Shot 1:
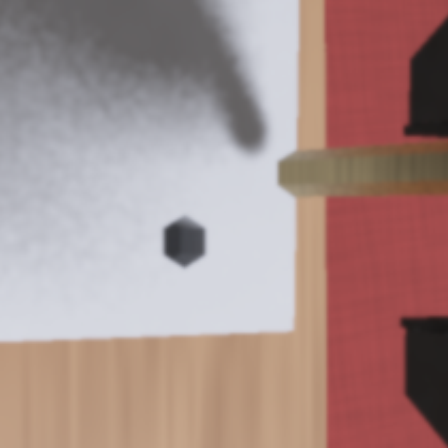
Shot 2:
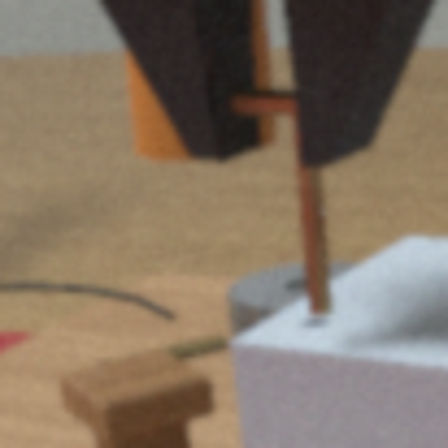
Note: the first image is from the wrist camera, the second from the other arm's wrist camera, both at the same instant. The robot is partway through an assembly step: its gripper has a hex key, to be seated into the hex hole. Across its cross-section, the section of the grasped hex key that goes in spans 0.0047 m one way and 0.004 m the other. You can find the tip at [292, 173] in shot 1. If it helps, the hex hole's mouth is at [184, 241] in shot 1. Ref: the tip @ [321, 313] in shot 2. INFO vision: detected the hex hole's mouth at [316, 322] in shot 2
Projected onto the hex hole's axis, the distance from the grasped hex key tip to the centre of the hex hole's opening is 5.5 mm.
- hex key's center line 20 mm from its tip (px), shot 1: [411, 169]
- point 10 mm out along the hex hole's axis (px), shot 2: [311, 268]
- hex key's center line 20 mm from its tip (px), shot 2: [311, 198]
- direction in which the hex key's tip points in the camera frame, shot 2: [0.05, 0.94, 0.35]
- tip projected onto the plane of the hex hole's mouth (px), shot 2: [324, 344]
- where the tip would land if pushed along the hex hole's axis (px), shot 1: [264, 175]
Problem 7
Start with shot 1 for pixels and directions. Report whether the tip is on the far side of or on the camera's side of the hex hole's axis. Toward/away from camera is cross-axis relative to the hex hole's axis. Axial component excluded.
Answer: far side
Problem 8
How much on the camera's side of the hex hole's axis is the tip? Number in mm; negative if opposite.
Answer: -9
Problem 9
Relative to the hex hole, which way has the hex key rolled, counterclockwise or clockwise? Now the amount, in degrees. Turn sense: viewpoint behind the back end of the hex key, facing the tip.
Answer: 0°
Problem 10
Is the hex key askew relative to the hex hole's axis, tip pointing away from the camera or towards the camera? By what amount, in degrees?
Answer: 0°
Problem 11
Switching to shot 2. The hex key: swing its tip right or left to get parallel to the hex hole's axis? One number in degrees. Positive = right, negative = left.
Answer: 0
